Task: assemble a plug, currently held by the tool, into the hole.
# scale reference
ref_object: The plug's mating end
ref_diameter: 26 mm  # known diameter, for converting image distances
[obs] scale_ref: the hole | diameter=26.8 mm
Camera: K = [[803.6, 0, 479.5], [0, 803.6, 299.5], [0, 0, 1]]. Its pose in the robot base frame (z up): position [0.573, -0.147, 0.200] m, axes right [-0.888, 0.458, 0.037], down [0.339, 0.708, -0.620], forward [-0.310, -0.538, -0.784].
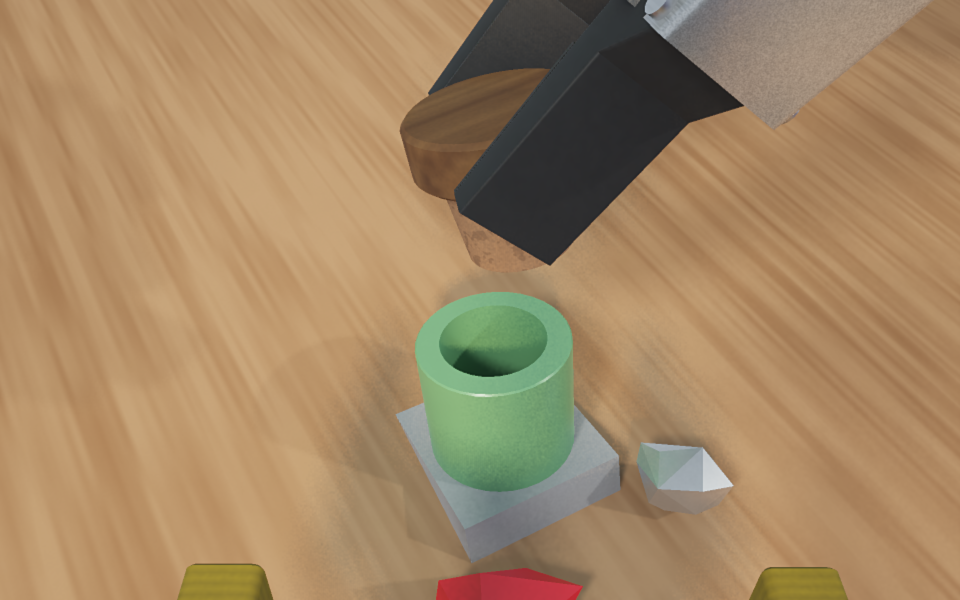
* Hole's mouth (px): (493, 339)
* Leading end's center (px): (521, 242)
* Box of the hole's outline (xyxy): [439, 305, 547, 376]
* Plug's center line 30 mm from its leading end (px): (492, 107)
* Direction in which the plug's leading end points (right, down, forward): [0.21, 0.81, 0.55]
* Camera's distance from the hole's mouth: 19.8 cm
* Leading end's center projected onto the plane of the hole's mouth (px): (528, 364)
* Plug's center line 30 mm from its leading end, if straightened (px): (512, 109)
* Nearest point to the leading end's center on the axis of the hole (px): (481, 219)
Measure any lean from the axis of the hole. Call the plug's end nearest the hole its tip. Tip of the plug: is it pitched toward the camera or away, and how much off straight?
Toward, 4°
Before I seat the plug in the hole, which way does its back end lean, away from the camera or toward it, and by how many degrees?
Away from the camera, by 4 degrees.
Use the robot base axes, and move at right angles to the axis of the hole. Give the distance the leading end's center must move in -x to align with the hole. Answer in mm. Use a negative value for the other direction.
-2.9
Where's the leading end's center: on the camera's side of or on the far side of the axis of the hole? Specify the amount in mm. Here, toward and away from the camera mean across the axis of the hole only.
Camera's side, 10.2 mm
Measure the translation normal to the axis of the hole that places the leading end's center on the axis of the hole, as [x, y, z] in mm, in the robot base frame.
[2.9, -12.2, -3.3]
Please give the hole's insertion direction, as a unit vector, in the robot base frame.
[0.00, 0.26, -0.96]
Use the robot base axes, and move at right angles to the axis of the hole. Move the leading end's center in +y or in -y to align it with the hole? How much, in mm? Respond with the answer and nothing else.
-y, 12.2 mm
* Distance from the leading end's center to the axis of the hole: 13.0 mm
